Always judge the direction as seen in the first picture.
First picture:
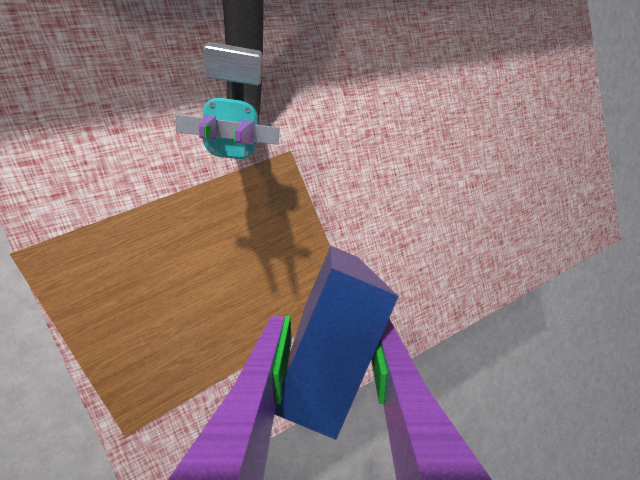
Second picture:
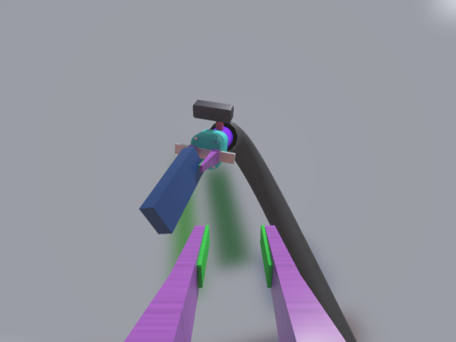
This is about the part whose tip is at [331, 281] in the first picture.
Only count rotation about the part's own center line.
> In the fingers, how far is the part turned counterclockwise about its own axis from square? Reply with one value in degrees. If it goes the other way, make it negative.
-23
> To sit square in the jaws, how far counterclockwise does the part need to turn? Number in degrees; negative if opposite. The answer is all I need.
23
